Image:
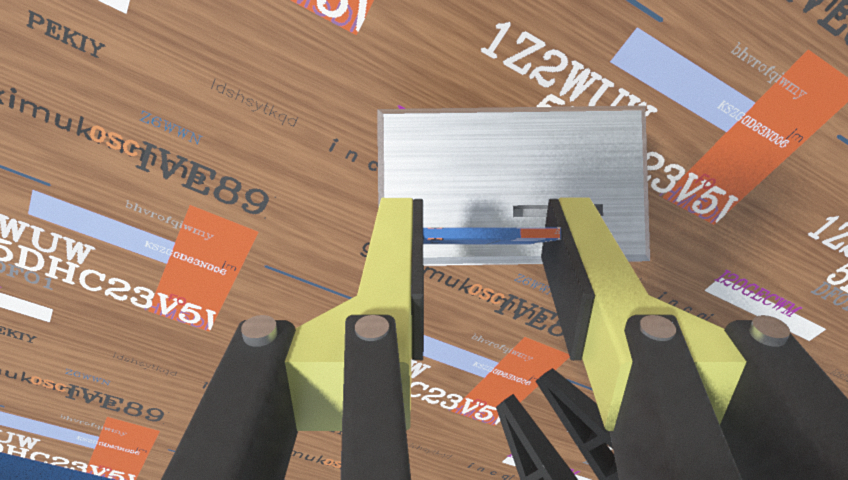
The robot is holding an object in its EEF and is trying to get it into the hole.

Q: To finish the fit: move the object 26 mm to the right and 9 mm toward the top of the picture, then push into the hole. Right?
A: Yes. It's already straight, so go ahead.
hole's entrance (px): (558, 210)
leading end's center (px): (475, 240)
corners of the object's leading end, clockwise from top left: (422, 235), (528, 235), (528, 244), (422, 244)
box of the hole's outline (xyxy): [512, 204, 603, 217]
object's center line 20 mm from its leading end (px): (485, 236)
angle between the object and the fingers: 36°
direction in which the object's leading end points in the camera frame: [0.00, 0.04, 1.00]

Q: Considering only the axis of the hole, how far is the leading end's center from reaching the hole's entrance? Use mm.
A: Unclear when looking along the axis: about 20 to 38 mm. A side view would help.
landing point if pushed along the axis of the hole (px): (465, 244)
